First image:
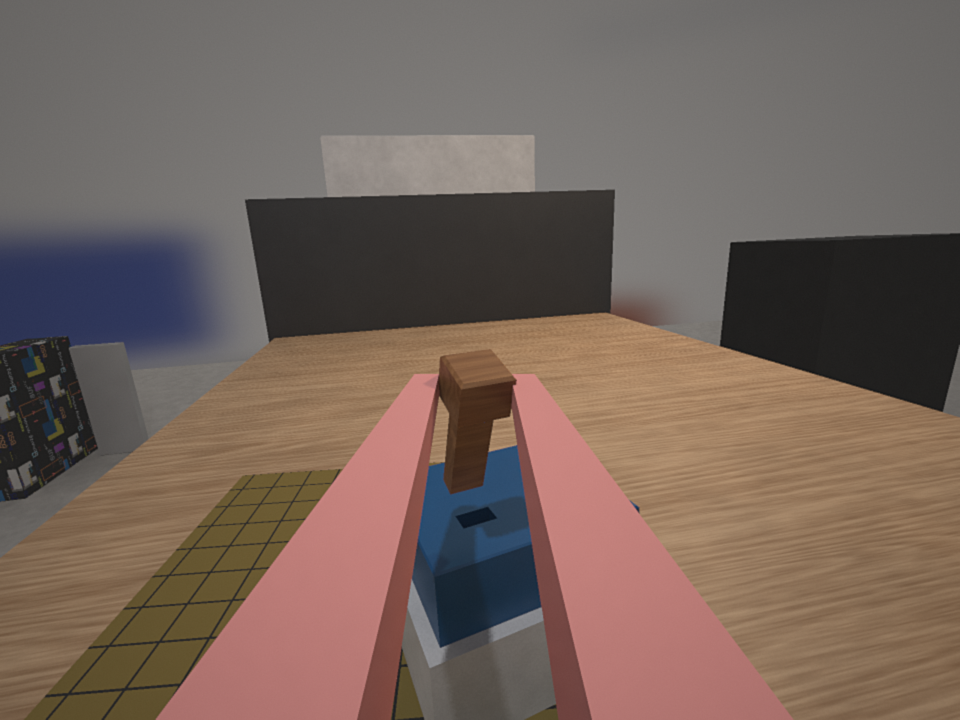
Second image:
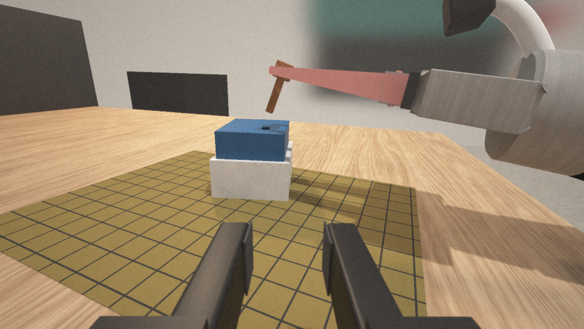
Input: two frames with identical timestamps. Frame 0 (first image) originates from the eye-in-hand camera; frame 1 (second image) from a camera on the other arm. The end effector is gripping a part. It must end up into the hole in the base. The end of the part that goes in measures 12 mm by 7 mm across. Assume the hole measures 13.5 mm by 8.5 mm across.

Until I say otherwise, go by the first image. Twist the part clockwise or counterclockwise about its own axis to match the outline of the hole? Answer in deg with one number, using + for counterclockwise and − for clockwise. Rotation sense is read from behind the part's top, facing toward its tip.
-1

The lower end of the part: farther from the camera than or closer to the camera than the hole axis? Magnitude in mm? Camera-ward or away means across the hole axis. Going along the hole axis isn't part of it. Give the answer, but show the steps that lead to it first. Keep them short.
The first image: tip at [462, 483], hole at [476, 517]
The second image: tip at [269, 111], hole at [265, 128]
Let g be the gap along the axis, d the offset away from the first image's camera, and s the offset to the right in the first image
s ≈ -4.1 mm
In the first image it looks 11.2 mm out along the axis: 0.83 g + 0.56 d + 0.01 s = 11.2
In the second image it looks 3.4 mm across the axis (right is positive): -0.88 d + 0.48 s = 3.4
Solving: g = 17.7 mm, d = -6.1 mm
Answer: 6.1 mm closer

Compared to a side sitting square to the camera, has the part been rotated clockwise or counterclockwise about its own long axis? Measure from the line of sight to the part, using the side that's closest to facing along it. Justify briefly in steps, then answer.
Across its tip, its midline runs from [446, 487] to [478, 479]
Square to the camera, that would run from [445, 481] to [480, 485]
So it's rolled about 28° counterclockwise
Answer: counterclockwise

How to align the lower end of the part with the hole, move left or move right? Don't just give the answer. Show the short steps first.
Tip at [462, 483], hole at [476, 517]
Gap along the axis ≈ 17.8 mm
Pushed straight in, it lands at [465, 528]
Its miss has a component of 11.2 px left
Scale that way ≈ 2.76 px/mm
Offset = 11.2 / 2.76 = 4.1 mm
Answer: right

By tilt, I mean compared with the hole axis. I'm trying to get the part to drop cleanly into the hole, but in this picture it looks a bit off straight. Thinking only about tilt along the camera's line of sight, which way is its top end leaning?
Toward the camera

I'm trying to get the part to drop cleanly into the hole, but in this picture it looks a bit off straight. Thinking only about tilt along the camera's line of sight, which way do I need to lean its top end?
Away from the camera

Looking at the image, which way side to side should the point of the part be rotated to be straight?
Right

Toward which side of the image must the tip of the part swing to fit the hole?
Right

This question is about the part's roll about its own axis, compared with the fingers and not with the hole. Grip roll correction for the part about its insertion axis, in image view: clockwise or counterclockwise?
clockwise

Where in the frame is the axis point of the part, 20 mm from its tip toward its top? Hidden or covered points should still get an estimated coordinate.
[468, 440]

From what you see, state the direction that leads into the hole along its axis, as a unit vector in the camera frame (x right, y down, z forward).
[0.04, 0.96, 0.26]

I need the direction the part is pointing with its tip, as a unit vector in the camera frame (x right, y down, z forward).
[-0.10, 0.84, 0.53]

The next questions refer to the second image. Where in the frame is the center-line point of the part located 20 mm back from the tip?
[276, 92]

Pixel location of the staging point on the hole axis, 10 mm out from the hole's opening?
[265, 118]

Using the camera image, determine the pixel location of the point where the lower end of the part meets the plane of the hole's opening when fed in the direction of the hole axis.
[269, 129]

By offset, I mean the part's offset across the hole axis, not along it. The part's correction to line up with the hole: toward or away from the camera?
Away
